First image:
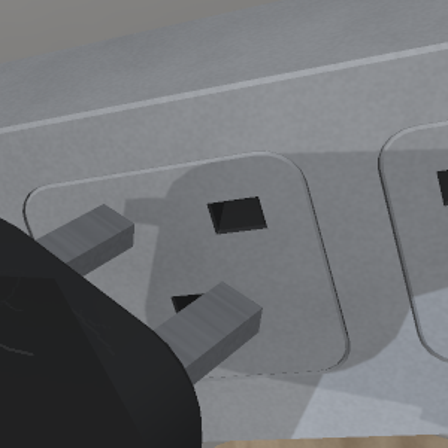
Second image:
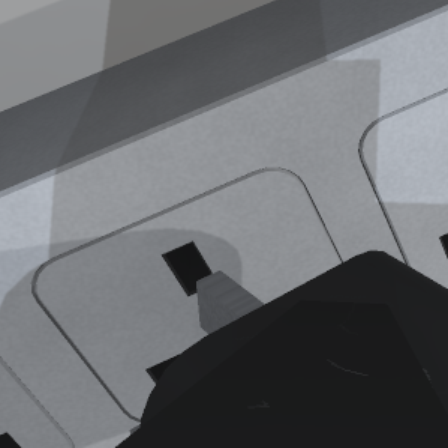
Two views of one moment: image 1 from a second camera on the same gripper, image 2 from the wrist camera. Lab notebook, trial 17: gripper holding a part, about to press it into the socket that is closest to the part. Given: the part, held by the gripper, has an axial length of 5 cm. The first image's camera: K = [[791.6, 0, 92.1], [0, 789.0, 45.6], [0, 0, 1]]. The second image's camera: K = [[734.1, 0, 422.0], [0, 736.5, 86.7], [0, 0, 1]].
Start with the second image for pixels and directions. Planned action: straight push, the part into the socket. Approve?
Not yet. Tilt the part's rear end 31.5 degrees to the left and 4.4 degrees away from the viewer, pivoting on its tip. Twist it 21.9 degrees anticlockwise, as seen from its rear end. Then slide it straight in.
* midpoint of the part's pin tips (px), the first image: (172, 314)
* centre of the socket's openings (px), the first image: (181, 279)
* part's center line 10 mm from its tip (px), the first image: (122, 350)
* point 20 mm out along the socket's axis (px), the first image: (156, 374)
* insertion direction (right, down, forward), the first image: [0.26, -0.35, 0.90]
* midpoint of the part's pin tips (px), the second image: (211, 338)
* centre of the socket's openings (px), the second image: (211, 302)
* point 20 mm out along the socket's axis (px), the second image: (212, 397)
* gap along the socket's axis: 8.2 mm
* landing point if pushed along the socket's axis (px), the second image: (211, 302)
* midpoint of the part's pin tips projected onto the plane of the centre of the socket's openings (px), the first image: (181, 279)
